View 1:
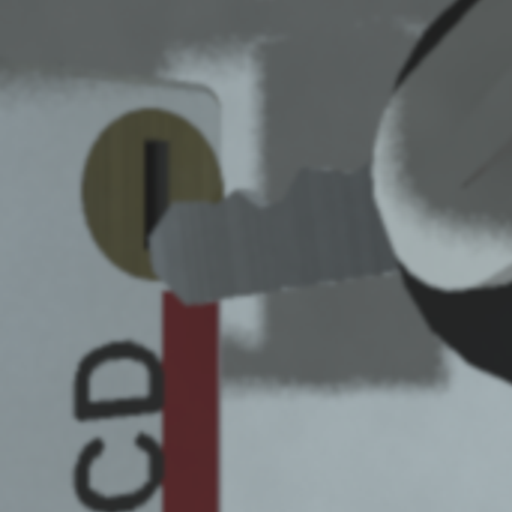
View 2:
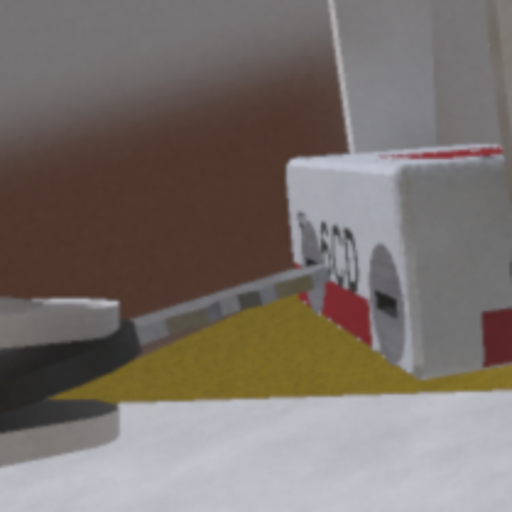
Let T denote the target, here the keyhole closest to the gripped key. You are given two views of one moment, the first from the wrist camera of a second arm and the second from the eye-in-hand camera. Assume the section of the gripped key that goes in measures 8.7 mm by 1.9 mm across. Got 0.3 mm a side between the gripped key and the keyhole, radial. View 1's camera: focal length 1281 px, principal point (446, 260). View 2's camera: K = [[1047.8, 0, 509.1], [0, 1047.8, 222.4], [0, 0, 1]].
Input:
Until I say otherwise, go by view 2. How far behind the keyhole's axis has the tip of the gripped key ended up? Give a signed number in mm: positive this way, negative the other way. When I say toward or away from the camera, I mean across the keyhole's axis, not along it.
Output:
4
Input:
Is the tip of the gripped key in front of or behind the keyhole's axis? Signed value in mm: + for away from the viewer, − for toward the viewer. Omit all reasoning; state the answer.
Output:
4
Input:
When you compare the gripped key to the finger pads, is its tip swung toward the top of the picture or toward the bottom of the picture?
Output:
Up
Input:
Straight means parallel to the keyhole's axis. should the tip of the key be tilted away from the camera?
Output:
no
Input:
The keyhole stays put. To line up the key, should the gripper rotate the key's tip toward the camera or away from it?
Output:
Rotate the tip 6° toward the camera.
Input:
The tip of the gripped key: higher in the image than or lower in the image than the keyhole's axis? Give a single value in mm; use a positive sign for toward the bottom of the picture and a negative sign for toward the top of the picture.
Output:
-5
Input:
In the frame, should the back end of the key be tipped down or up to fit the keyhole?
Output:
up
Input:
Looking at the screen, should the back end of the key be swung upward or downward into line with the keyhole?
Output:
upward
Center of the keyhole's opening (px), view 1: (156, 194)
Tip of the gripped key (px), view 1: (159, 254)
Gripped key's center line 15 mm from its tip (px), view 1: (307, 225)
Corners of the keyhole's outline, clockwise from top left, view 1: (144, 138), (168, 140), (168, 249), (144, 249)
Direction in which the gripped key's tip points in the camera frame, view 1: [-0.84, 0.14, 0.52]
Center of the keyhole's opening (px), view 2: (386, 304)
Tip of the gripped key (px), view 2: (325, 272)
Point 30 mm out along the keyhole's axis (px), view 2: (120, 340)
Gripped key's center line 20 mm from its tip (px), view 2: (161, 324)
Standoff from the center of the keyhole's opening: 6 mm
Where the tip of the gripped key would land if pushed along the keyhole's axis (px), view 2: (372, 266)
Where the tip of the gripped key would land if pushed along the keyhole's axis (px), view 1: (115, 254)
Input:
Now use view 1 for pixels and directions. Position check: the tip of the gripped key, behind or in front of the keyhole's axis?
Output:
In front
